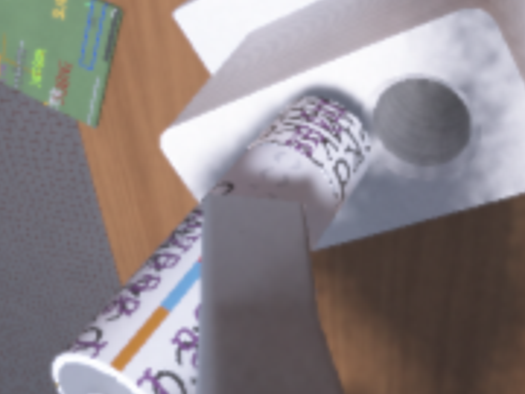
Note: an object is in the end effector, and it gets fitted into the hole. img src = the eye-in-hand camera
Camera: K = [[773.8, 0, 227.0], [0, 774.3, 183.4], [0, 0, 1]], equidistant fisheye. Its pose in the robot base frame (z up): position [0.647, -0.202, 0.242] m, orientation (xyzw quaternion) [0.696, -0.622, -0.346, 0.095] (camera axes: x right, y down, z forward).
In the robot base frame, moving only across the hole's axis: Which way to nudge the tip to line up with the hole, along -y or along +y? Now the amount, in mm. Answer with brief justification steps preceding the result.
Move right ≈ 15.3 mm, along [-0.24, -0.97, 0.00]
Move farther from the camera ≈ -3.2 mm, along [-0.97, 0.24, 0.00]
y: 15.3 × -0.97 + -3.2 × 0.24 = -15.6 mm
=> 15.6 mm -y
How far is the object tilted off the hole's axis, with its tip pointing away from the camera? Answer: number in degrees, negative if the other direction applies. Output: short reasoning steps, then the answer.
If it were straight, the object would be seen about 36° from end-on
It's seen about 40° from end-on
Its back end leans 40 - 36 = 4° farther from the camera, so its tip points closer to the camera
=> -4
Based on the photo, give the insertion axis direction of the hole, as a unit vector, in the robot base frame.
[0.00, 0.00, -1.00]
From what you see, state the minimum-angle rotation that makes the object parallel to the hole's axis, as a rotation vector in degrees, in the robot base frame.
[8, 2, 0]
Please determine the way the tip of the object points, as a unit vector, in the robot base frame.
[0.03, -0.14, -0.99]
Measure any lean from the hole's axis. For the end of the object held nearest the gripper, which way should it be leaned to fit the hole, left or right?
right
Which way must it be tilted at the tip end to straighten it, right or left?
left
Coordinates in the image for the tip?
(323, 141)
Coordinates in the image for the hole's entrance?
(420, 128)
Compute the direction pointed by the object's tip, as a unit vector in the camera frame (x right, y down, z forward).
[0.49, -0.55, 0.68]
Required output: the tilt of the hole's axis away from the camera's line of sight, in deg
32
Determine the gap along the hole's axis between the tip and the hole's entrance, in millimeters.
11.4
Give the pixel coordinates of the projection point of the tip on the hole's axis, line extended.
(409, 161)
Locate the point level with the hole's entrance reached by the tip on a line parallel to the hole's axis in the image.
(339, 110)
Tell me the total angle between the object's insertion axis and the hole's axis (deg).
8
